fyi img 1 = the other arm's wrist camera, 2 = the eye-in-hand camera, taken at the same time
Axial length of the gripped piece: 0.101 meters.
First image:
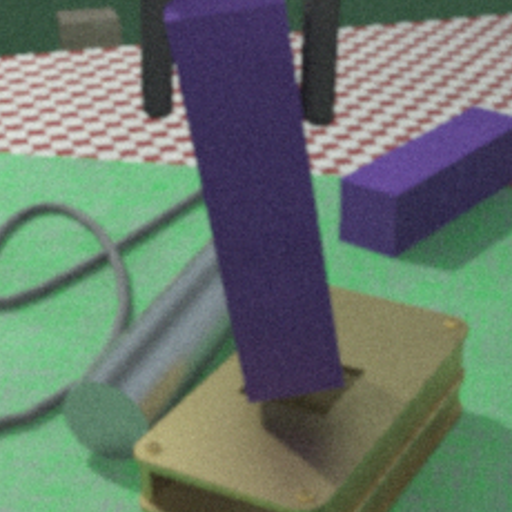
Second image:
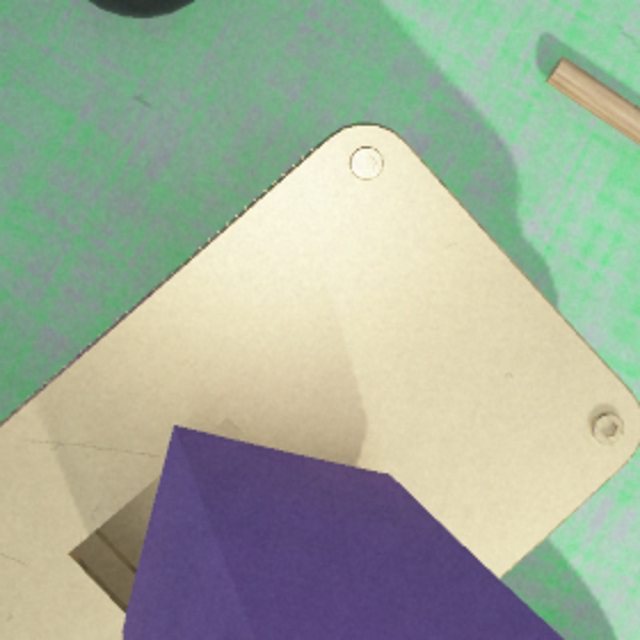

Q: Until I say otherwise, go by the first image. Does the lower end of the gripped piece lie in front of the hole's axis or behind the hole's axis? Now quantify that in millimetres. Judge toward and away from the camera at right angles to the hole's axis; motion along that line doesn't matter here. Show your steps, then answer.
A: The first image: tip at (292, 368), hole at (302, 381)
The second image: tip at (256, 555), hole at (222, 565)
Let g be the gap along the axis, d the offset away from the first image's camera, and s the offset to the right in the first image
s ≈ -2.9 mm
In the first image it looks 3.5 mm out along the axis: 0.85 g + 0.53 d = 3.5
In the second image it looks -1.8 mm out along the axis: 0.28 g + 0.94 d - 0.2 s = -1.8
Solving: g = 7.0 mm, d = -4.6 mm
=> 4.6 mm in front
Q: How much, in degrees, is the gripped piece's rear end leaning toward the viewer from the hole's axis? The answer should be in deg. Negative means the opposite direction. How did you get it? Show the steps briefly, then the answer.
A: If it were straight, the gripped piece would be seen about 58° from end-on
It's seen about 57° from end-on
Its rear end leans 58 - 57 = 1° toward the viewer, so its tip points away from the viewer
=> 1
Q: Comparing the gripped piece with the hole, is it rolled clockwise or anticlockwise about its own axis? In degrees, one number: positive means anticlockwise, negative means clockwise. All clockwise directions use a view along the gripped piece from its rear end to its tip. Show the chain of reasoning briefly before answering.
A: Across its tip, its midline runs from (244, 376) to (338, 360)
Matched to the hole, that would run from (250, 361) to (334, 376)
So it's rolled about 33° anticlockwise
=> 33
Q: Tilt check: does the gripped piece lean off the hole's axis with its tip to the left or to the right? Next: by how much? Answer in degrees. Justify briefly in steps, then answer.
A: Tip at (292, 368)
50 mm back along its center line: (261, 201)
If it were straight, that would be at (289, 197)
The difference has a component of 28.0 px to the left
At about 4.03 px/mm, that's 28.0 / 4.03 = 6.9 mm
Its rear end leans asin(6.9 / 50) = 8° that way, so its tip points to the right
=> 8 degrees right
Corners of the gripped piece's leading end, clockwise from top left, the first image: (242, 351), (333, 335), (344, 386), (248, 403)
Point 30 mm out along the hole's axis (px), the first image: (301, 285)
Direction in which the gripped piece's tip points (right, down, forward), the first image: [0.11, 0.77, 0.63]
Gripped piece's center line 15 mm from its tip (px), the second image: (275, 595)
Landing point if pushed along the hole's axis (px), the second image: (256, 539)
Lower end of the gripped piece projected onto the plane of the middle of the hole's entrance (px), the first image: (292, 390)
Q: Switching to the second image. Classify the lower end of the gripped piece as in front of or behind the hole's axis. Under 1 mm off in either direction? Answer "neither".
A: In front
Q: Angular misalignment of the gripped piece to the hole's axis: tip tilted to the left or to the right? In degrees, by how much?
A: 8 degrees left
